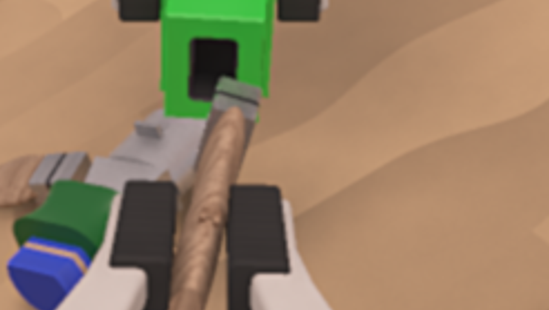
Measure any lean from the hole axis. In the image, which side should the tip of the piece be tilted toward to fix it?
Left
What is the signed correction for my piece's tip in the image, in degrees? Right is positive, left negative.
-5°
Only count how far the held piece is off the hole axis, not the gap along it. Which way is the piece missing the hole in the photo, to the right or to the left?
It's missing it to the right.
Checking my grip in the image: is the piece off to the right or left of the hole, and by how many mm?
Right, 3.6 mm
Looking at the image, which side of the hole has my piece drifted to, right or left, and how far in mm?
Right, 3.6 mm
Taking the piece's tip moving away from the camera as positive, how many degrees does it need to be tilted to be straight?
-7°
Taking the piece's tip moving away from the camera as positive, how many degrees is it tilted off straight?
7°
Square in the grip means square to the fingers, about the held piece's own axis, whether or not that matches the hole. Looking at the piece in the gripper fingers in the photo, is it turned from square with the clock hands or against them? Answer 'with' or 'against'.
with
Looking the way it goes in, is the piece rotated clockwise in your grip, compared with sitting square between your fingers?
Yes
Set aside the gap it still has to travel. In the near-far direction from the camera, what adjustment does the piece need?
Move it farther from the camera.
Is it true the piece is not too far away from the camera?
Yes
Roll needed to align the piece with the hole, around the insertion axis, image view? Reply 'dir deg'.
ccw 13
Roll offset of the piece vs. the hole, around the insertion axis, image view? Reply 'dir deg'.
cw 13
